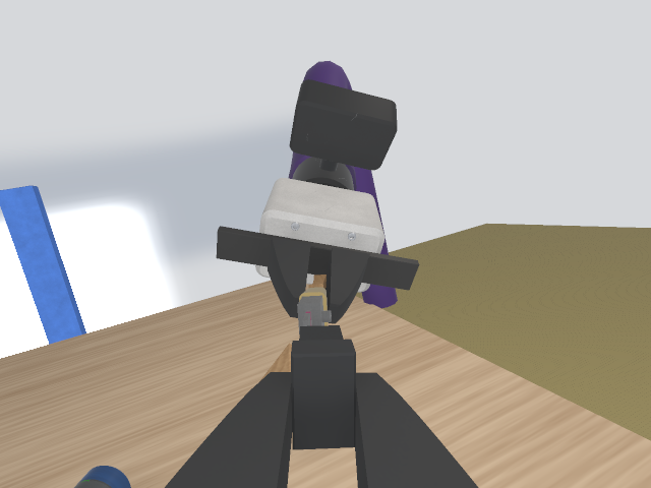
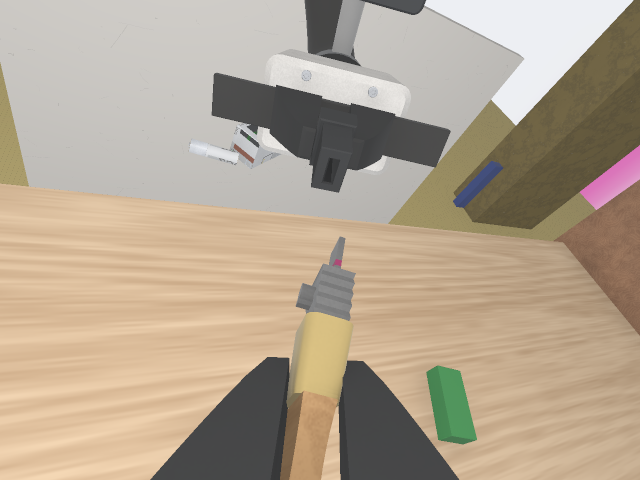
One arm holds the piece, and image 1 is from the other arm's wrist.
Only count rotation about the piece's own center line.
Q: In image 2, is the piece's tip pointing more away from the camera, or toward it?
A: away

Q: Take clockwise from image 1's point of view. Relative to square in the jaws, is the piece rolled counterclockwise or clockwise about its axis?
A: counterclockwise

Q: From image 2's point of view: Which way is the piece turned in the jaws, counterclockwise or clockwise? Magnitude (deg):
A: 14 deg clockwise
